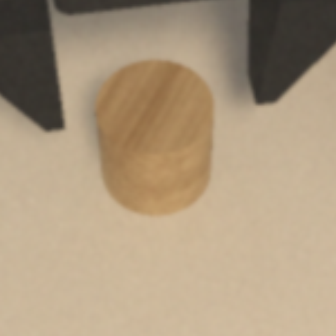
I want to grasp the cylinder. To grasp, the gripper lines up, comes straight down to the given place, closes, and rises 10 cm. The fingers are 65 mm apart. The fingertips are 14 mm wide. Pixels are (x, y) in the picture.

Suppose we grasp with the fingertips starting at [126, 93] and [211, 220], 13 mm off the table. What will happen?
It's held firmly, and lifts cleanly.
